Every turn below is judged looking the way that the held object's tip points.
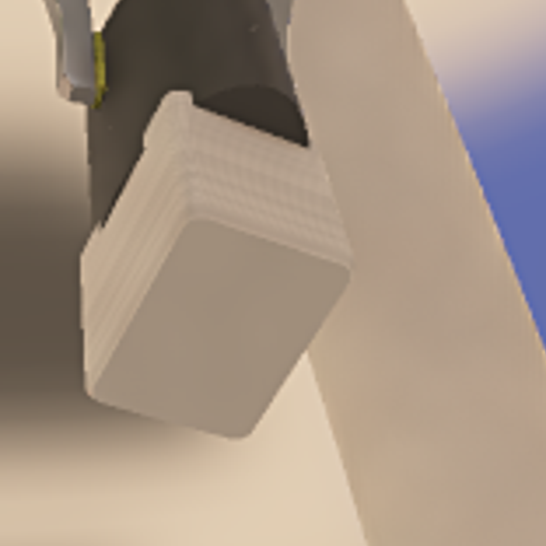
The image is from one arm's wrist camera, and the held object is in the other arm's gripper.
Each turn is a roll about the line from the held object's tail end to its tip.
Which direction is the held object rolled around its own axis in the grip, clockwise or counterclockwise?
counterclockwise
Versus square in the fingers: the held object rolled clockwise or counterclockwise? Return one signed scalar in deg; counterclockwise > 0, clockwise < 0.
10
